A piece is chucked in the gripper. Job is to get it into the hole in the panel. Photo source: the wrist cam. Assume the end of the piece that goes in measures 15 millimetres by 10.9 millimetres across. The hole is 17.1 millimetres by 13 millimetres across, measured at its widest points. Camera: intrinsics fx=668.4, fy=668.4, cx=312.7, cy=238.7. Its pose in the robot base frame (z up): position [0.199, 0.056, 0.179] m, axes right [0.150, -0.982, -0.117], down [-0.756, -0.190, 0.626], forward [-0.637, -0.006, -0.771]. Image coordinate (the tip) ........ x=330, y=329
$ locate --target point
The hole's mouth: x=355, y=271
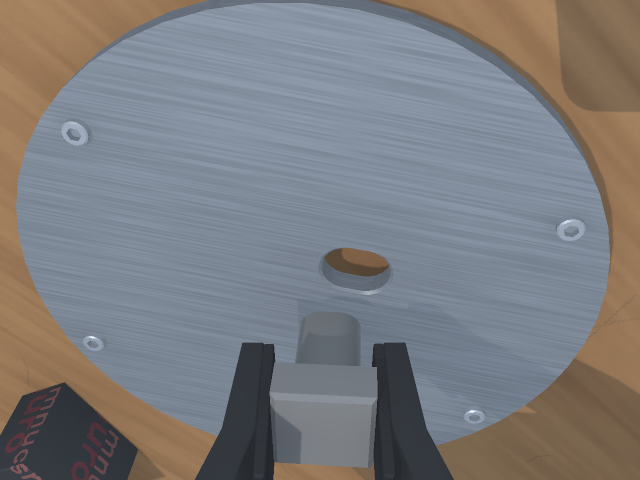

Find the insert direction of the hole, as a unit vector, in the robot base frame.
[0.00, 0.00, -1.00]
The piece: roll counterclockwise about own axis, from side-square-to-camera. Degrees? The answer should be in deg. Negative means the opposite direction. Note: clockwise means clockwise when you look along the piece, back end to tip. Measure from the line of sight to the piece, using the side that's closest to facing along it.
2
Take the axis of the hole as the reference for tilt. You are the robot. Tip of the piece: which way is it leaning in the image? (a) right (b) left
b
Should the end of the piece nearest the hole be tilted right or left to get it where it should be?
right
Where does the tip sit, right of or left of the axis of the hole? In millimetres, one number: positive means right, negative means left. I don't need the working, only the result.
-4
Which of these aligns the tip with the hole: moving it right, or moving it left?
right
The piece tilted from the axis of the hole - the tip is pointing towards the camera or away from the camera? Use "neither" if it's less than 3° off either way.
away
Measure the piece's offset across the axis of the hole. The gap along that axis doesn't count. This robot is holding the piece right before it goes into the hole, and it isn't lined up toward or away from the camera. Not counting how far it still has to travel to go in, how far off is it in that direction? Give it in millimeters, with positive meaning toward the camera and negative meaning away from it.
-10 mm
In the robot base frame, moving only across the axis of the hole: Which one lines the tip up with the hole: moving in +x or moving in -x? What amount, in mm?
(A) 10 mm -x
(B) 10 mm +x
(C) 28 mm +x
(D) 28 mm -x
B
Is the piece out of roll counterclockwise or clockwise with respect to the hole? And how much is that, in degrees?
counterclockwise, 9°
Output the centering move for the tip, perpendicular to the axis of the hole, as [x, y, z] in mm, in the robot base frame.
[10.2, -3.5, 0.0]
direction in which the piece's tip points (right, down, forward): [0.07, -0.56, 0.83]
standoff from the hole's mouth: 11 mm
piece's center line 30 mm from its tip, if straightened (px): x=316, y=435
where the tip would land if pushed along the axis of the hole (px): x=334, y=298
